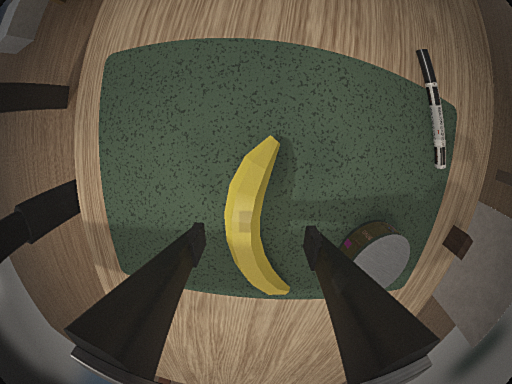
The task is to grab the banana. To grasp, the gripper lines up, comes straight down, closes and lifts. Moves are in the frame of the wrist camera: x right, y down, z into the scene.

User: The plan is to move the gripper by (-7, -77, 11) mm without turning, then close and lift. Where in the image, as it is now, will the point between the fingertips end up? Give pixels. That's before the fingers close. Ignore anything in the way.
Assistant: (245, 135)

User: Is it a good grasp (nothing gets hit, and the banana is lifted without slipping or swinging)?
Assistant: No.

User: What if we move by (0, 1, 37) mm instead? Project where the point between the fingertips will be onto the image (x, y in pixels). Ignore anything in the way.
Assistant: (255, 228)

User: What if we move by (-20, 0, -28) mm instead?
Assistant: (221, 246)

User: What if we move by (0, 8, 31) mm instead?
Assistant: (254, 237)

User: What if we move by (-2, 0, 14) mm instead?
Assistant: (252, 232)

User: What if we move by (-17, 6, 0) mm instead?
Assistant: (230, 243)

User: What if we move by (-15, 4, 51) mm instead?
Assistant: (240, 229)

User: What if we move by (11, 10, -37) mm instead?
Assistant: (273, 268)

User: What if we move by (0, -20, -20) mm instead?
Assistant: (254, 212)
